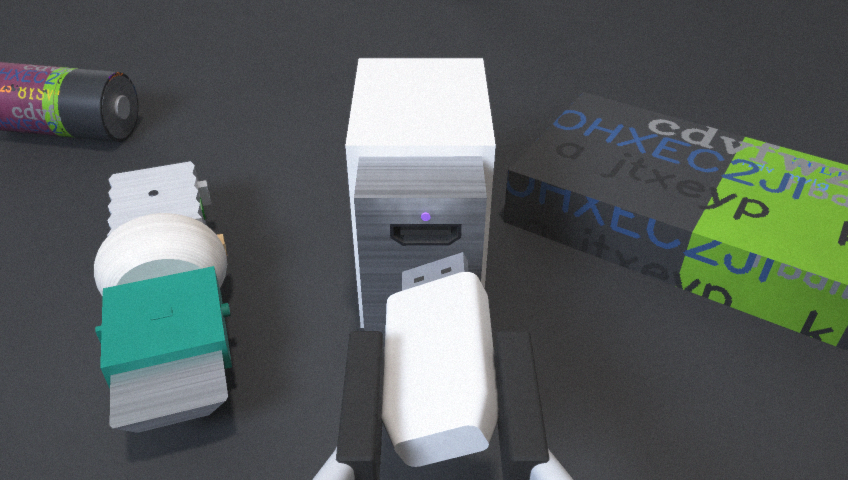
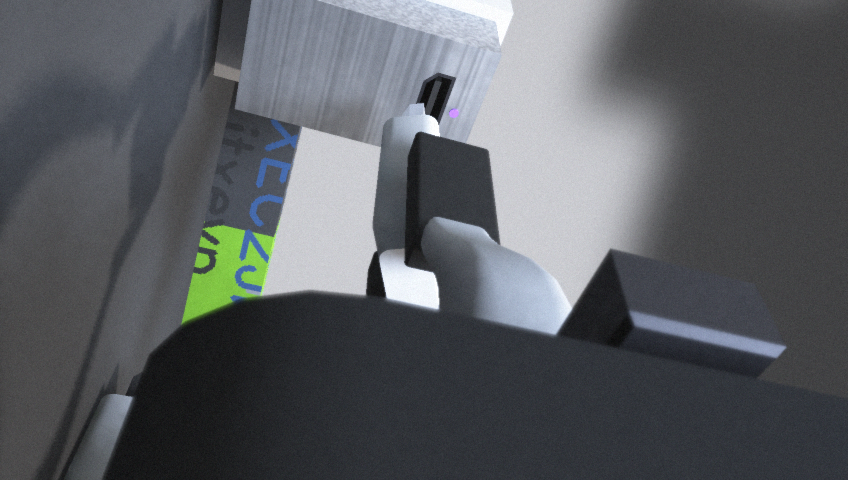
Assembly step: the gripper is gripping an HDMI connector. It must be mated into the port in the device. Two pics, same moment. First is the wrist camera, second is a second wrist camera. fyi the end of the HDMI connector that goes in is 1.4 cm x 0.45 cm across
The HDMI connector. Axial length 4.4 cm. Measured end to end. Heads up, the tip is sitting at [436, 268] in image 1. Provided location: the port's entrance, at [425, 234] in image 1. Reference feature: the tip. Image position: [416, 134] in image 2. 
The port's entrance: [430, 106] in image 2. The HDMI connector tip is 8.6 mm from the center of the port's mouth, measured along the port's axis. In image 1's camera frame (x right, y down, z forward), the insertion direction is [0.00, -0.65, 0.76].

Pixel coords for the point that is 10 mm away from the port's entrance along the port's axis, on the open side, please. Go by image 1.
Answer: [425, 264]

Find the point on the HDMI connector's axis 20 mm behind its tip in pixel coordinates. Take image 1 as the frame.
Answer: [438, 338]

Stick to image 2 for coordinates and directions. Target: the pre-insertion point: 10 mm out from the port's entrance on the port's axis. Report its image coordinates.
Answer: [430, 131]

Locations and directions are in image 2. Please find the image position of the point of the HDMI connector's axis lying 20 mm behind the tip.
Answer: [413, 192]

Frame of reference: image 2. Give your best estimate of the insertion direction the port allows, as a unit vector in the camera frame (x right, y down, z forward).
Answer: [0.00, -0.65, 0.76]

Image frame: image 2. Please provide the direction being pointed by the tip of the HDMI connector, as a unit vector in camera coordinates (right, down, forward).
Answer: [0.02, -0.65, 0.76]

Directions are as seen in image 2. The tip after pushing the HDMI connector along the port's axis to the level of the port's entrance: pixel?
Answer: [417, 112]

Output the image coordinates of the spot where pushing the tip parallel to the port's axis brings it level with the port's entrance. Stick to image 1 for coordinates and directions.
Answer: [435, 242]

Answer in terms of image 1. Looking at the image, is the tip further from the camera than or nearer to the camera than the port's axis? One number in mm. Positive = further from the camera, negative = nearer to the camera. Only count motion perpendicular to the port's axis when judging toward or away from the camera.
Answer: 2.3

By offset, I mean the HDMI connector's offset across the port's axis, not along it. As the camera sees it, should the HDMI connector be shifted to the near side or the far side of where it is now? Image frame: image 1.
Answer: the near side

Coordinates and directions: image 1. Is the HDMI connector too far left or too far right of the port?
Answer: right

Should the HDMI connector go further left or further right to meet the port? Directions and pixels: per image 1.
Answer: left

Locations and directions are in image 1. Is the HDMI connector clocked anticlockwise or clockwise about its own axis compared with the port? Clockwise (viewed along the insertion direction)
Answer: Anticlockwise

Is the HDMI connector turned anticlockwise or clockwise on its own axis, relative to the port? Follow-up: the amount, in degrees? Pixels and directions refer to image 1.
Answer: Anticlockwise, 24°

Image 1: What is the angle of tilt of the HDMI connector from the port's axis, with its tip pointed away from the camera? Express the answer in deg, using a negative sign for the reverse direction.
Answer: -1
